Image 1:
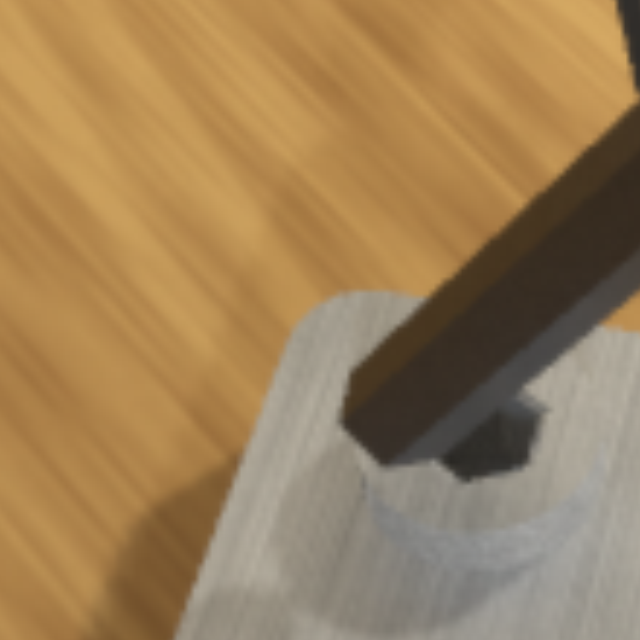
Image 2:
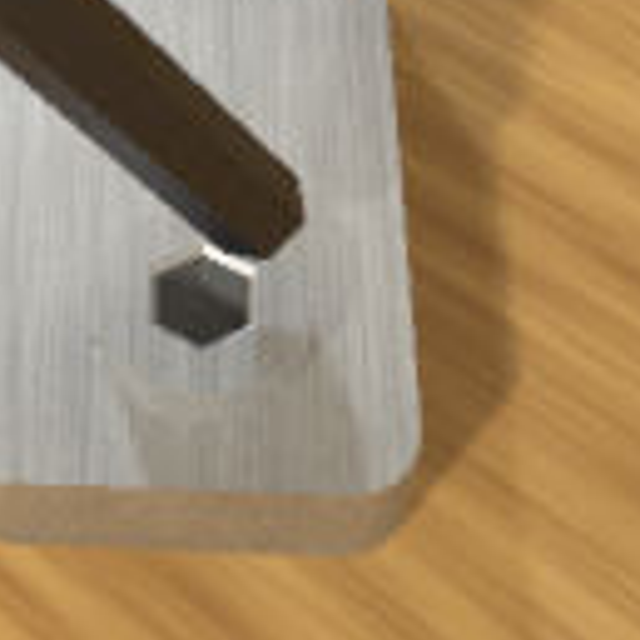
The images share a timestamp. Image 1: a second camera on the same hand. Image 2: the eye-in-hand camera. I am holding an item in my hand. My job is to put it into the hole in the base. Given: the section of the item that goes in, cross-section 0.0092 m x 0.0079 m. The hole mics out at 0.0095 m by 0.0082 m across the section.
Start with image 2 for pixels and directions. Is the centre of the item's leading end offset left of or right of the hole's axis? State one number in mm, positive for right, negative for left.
5

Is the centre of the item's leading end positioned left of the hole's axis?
no

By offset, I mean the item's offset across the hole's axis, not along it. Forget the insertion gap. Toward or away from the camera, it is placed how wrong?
Too far away from the camera

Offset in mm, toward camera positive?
-4 mm

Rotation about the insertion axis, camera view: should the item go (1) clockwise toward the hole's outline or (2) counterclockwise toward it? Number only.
1

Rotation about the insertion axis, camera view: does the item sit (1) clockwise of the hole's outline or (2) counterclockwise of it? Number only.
2

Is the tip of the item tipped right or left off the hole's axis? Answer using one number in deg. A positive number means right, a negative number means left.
31

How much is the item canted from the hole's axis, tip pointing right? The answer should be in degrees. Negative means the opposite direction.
31
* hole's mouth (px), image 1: (479, 427)
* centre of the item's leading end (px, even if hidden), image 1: (390, 418)
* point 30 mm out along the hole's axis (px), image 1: (450, 188)
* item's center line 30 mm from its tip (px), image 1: (591, 240)
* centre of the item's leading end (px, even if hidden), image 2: (264, 218)
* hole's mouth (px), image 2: (202, 296)
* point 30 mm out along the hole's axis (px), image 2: (207, 95)
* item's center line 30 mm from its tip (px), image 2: (68, 42)
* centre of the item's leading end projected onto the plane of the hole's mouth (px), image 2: (261, 255)
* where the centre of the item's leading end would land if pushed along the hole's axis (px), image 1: (398, 462)

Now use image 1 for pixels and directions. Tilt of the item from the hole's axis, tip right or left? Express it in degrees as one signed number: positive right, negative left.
-29

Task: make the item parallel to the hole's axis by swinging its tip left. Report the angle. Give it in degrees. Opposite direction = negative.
-29
